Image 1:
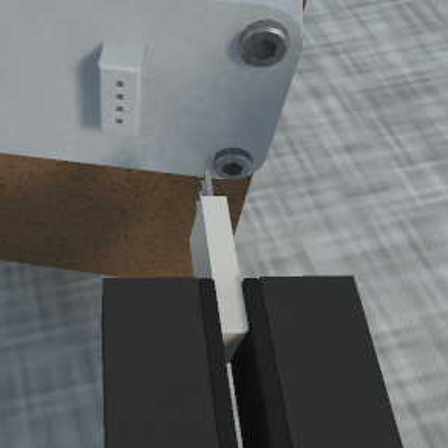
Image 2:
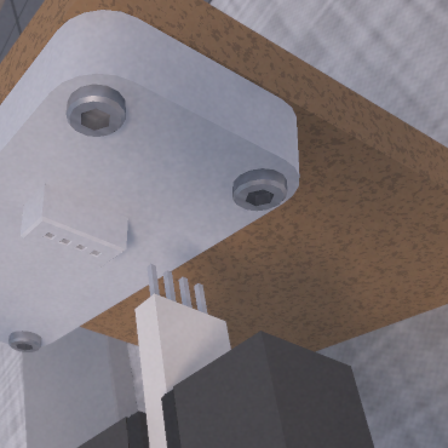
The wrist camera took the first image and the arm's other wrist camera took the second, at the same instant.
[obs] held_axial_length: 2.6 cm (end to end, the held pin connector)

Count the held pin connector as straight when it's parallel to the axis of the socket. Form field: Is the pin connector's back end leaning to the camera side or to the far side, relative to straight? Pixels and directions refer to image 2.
The back end leans 9° to the camera side.
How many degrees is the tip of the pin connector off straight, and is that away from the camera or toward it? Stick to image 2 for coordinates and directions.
9°, away from the camera
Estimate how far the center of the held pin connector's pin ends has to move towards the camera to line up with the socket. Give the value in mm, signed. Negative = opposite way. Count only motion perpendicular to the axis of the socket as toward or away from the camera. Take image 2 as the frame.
-8
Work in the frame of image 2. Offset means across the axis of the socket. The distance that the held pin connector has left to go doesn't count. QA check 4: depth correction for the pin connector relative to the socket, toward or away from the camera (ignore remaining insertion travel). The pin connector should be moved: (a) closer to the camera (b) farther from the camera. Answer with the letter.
b
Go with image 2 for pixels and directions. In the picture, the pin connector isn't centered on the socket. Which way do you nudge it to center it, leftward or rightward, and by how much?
Leftward, 14 mm
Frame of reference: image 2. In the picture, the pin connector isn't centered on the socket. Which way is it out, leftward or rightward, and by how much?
Rightward, 14 mm
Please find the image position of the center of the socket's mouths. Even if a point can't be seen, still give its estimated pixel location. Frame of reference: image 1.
(118, 104)
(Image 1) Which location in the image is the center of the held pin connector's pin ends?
(202, 187)
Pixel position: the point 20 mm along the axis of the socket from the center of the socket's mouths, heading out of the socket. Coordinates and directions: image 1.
(95, 206)
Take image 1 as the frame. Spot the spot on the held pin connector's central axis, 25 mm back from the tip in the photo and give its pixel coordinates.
(224, 339)
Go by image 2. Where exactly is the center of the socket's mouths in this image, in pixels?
(73, 245)
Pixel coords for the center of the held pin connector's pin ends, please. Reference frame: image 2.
(175, 276)
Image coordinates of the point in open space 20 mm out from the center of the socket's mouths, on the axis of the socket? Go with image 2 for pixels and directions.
(61, 376)
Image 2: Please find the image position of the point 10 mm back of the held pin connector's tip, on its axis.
(185, 344)
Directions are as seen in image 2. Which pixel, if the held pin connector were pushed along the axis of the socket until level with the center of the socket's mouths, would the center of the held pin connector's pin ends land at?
(176, 215)
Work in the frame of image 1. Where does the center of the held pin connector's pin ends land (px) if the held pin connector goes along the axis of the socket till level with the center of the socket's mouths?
(206, 145)
